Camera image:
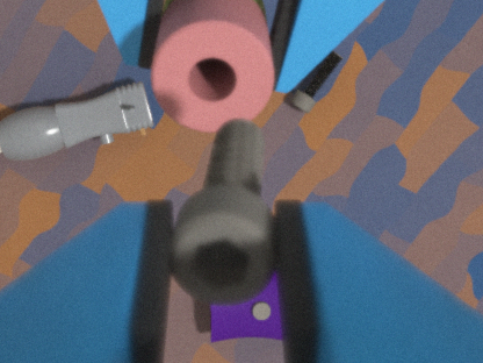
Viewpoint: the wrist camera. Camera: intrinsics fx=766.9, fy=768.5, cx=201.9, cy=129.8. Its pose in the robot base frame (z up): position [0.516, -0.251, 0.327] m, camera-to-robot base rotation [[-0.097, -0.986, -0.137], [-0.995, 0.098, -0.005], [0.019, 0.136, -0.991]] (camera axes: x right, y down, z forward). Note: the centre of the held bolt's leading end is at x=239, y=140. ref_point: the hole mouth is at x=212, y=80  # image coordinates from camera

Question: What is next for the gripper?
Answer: Swing the held bolt's tail end 5° to the right and 7° away from the viewer, pivoting on its tip. Move the held bolt 3 mm to the left. Then slide it straight in.
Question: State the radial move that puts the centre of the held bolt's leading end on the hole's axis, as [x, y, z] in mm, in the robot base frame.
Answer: [0.5, 3.4, -0.1]
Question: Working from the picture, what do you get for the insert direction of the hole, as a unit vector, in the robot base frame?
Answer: [0.36, -0.08, -0.93]
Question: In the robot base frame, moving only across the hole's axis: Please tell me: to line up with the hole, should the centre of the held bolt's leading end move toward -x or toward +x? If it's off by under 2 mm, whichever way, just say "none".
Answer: none
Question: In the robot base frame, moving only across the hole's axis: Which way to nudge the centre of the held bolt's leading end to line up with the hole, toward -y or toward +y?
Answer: +y
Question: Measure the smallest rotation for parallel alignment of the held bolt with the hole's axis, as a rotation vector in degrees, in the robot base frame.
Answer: [4, -7, 2]
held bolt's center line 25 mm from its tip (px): x=222, y=252
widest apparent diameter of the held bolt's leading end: 49 px
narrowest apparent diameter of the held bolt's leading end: 45 px
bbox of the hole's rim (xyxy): [188, 57, 236, 101]
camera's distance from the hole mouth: 10.5 cm
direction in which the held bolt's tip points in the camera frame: [0.11, -0.38, 0.92]
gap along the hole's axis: 16 mm
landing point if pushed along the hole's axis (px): x=237, y=81
